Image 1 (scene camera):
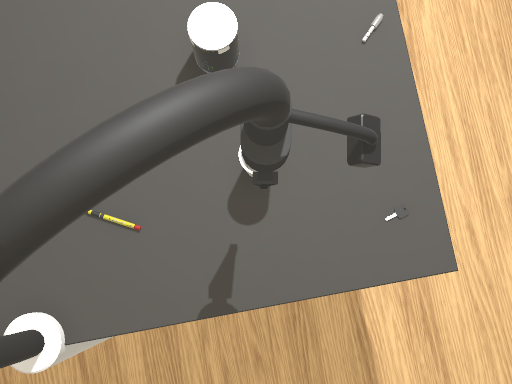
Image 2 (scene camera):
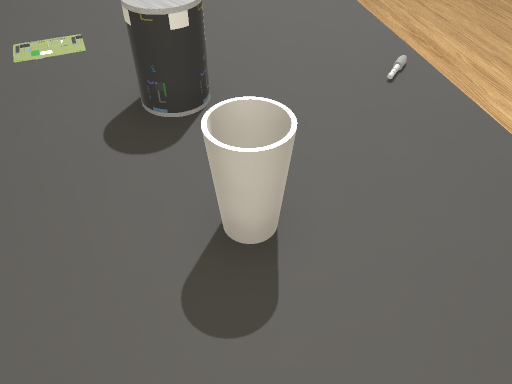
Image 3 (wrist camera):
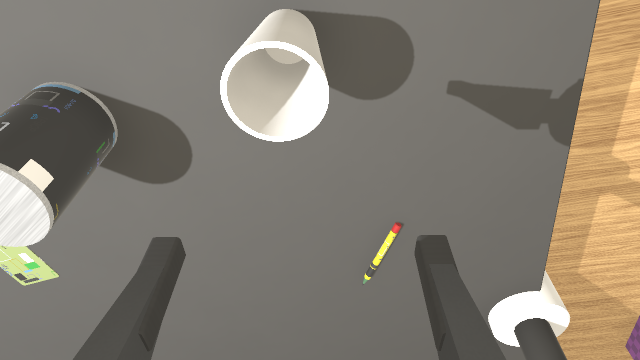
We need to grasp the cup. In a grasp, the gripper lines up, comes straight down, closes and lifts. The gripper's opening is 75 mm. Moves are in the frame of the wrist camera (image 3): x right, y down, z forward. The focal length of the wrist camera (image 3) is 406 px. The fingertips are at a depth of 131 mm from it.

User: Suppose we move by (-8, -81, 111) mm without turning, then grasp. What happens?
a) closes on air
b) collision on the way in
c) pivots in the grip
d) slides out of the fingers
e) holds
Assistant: b

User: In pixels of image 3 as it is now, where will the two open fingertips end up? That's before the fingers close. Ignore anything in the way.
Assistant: (232, 81) and (357, 78)

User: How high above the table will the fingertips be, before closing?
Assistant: 75 mm
